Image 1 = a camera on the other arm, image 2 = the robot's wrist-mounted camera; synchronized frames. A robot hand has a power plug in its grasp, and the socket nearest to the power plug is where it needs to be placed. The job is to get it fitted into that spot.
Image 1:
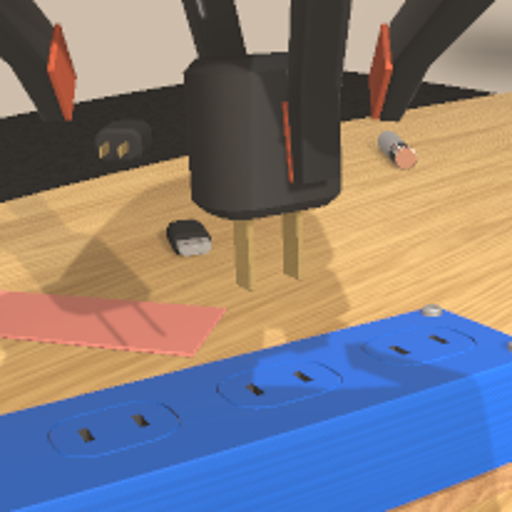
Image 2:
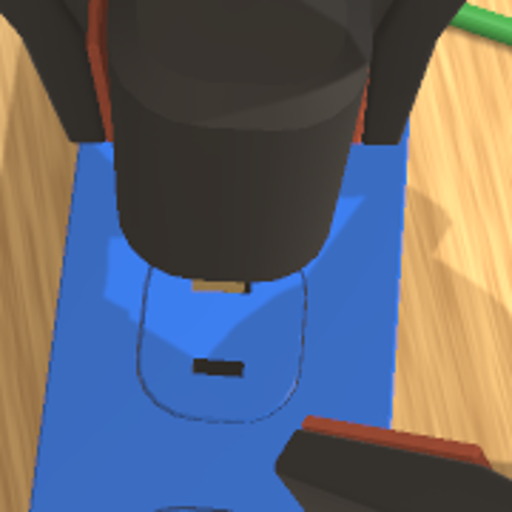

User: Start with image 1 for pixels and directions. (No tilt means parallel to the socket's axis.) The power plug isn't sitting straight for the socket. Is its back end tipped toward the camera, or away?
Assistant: Toward
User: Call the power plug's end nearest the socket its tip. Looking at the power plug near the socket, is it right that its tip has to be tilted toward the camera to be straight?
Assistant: Yes
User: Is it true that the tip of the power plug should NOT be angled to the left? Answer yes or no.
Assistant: yes
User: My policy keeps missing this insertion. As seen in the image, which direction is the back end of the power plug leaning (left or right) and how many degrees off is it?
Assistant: Right, 2 degrees
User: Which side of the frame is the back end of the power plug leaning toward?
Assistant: Right
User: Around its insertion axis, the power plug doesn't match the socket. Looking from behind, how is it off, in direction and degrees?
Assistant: Counter-clockwise by 4°
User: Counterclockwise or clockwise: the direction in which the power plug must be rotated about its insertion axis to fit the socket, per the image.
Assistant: clockwise
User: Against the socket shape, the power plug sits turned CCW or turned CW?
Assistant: CCW
